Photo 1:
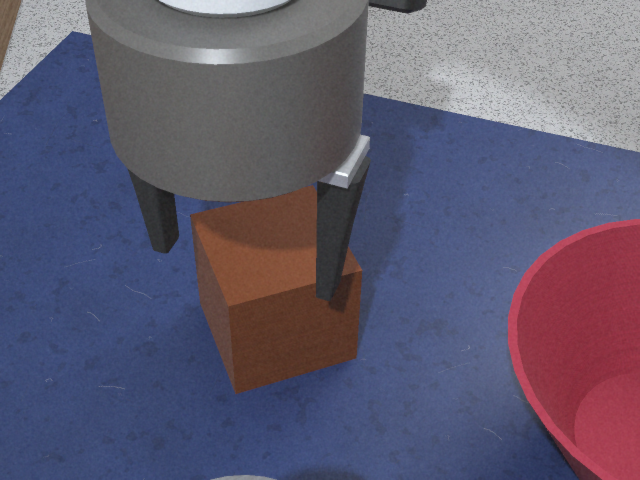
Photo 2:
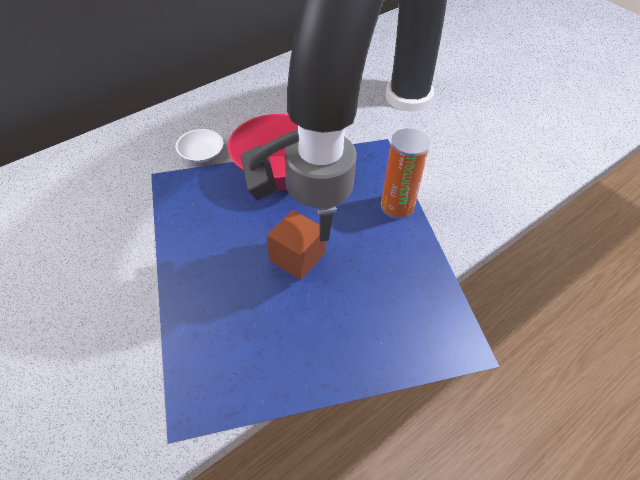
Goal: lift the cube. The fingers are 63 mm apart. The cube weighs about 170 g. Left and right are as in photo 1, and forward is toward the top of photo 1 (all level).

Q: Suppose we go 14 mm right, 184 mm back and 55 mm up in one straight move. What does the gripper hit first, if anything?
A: The can
